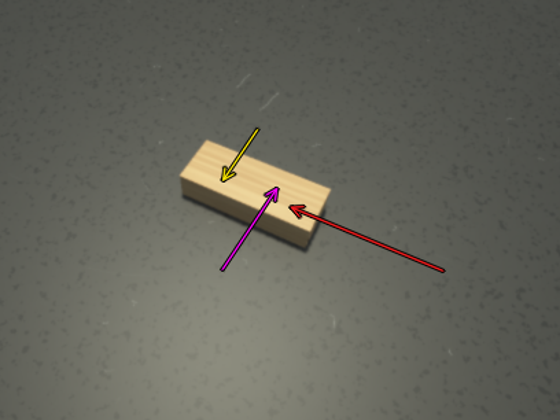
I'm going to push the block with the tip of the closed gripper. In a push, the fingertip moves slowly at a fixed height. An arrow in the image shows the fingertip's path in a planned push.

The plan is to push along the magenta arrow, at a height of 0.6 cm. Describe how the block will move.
It slides, and turns counterclockwise by about 30° (seen from above).
